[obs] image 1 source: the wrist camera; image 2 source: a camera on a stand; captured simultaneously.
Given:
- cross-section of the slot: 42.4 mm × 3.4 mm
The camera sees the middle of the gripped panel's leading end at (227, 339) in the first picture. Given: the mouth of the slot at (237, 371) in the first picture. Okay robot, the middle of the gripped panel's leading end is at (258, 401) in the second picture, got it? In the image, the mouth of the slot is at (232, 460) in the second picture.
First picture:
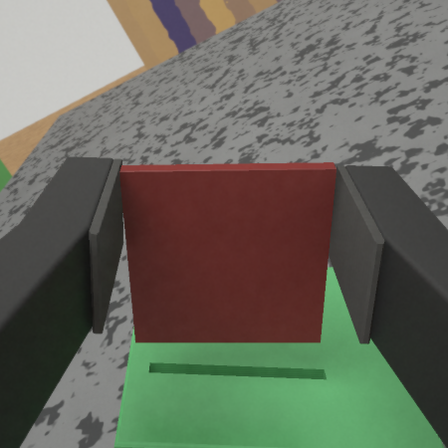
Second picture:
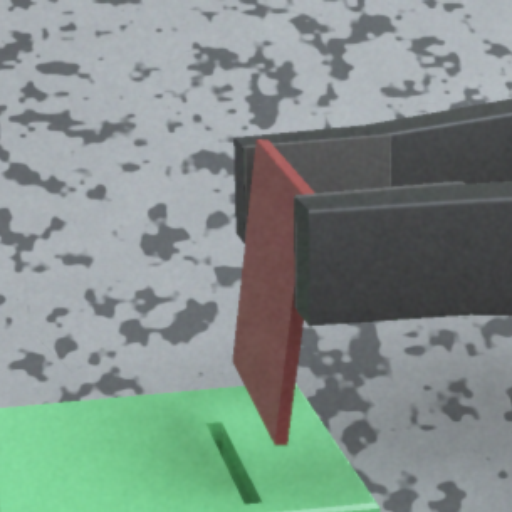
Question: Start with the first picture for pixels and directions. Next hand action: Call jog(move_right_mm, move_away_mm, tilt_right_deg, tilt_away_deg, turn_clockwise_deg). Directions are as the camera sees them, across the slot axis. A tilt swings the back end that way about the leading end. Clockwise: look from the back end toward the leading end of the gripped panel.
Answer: jog(2.7, 5.0, 2, 7, 0)
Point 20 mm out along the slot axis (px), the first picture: (241, 301)
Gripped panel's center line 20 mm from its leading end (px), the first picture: (227, 269)
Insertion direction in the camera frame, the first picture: [-0.02, 0.94, 0.34]
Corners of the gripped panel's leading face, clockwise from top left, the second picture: (232, 362), (243, 362), (287, 446), (274, 445)
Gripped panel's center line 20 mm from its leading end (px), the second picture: (269, 302)
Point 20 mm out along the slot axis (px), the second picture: (230, 364)
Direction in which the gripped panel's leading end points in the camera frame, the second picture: [-0.06, 0.89, 0.44]
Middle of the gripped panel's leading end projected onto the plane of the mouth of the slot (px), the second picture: (259, 464)
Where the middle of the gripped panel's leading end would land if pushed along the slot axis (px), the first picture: (224, 385)
